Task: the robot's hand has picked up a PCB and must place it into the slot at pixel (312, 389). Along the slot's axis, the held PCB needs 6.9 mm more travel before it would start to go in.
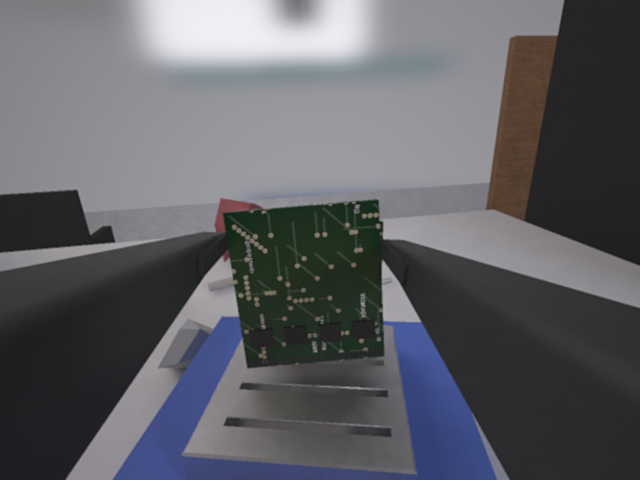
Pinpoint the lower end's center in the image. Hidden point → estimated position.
[315, 361]
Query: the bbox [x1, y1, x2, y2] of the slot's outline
[239, 382, 388, 396]
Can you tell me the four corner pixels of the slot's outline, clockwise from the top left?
[242, 382], [387, 389], [388, 396], [239, 388]
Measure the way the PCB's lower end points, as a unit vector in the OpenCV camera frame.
[0.08, 0.96, 0.26]
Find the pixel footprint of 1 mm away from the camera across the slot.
1.9
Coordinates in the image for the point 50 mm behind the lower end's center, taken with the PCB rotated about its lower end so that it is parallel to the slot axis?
[310, 252]
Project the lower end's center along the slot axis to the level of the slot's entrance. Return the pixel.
[316, 374]
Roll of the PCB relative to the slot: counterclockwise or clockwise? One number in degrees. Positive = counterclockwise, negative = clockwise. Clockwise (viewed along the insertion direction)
8
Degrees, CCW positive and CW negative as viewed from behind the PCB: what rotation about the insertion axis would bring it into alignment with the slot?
-8°
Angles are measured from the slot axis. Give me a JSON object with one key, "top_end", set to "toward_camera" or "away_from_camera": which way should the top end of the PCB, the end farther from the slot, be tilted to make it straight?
{"top_end": "toward_camera"}
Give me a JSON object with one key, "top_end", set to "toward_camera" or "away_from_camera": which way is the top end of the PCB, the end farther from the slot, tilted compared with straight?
{"top_end": "away_from_camera"}
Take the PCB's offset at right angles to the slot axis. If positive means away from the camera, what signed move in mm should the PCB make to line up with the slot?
-8.0 mm
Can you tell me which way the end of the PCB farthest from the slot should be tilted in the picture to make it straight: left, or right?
Right
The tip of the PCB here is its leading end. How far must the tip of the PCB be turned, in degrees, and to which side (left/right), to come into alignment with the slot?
2 degrees, left
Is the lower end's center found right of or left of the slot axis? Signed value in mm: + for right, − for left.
1.9
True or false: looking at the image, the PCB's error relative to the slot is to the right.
True
